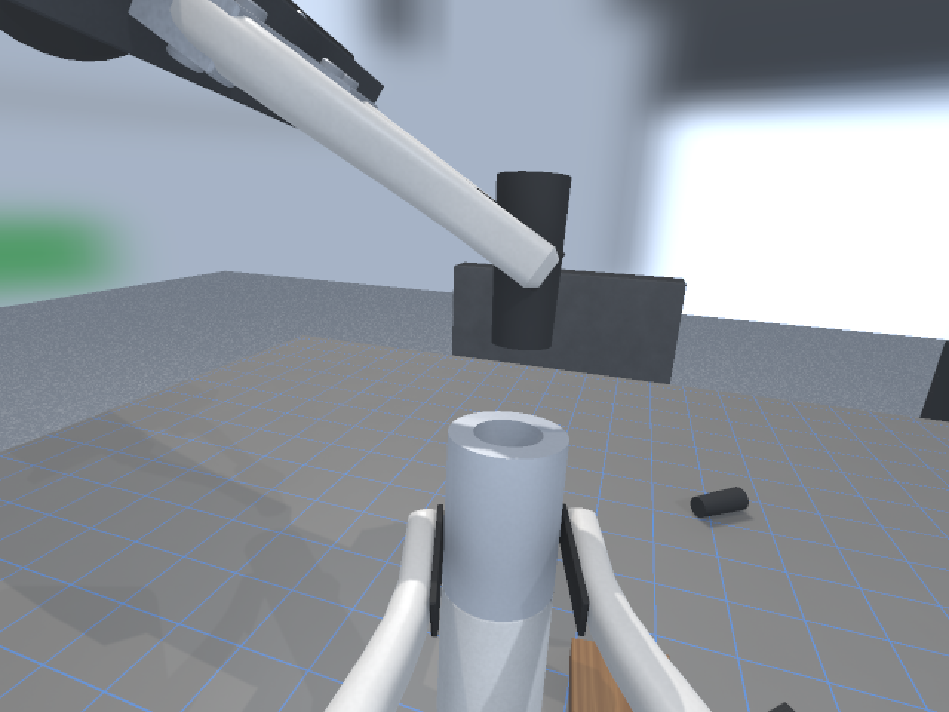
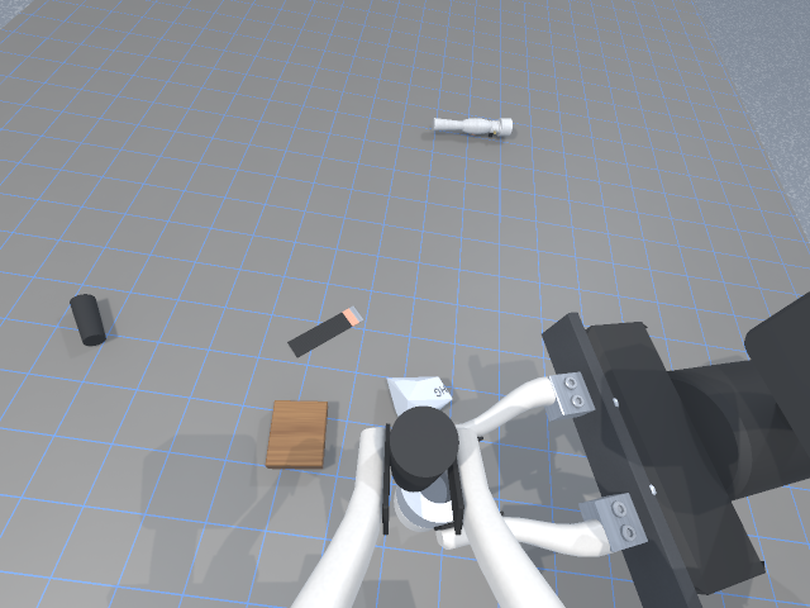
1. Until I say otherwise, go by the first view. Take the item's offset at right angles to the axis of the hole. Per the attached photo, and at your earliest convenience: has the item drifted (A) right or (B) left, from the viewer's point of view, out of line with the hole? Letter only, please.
A
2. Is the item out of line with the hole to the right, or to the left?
right
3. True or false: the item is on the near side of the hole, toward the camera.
False
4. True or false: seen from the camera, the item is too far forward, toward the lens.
False
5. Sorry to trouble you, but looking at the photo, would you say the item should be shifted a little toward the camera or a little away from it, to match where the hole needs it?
toward
